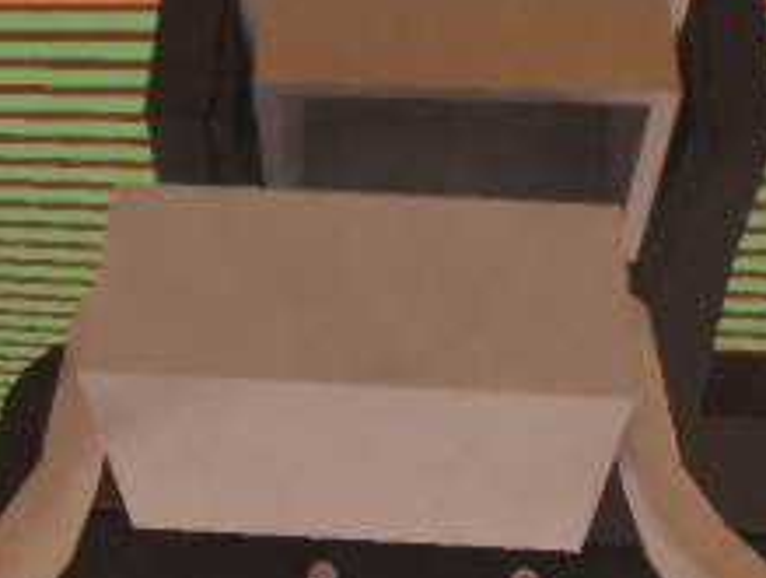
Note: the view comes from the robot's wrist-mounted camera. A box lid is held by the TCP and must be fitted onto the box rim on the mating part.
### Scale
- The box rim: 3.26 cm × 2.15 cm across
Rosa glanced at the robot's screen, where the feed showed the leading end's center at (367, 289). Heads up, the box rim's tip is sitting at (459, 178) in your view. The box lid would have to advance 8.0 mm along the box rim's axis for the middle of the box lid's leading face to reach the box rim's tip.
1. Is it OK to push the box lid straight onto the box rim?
No. Move the box lid 7 mm right and 5 mm towards the camera. Then slide it straight on.

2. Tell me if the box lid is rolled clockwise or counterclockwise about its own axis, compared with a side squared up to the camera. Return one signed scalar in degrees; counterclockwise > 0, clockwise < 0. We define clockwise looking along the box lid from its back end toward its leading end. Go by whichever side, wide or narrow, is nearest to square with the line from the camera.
2

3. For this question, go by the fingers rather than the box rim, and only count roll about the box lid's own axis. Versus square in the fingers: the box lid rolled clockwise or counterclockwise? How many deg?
0°

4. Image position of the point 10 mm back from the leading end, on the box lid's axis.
(360, 395)

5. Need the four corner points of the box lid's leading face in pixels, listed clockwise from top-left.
(116, 179), (622, 203), (572, 380), (161, 359)

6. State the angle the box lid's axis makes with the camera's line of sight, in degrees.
57

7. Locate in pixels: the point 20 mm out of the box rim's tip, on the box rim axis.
(459, 386)

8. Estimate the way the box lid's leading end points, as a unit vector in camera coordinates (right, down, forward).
[0.06, -0.83, 0.56]

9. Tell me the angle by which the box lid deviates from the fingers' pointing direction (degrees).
13

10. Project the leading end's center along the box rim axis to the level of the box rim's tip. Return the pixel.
(371, 214)

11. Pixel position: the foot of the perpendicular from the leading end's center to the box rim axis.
(459, 255)
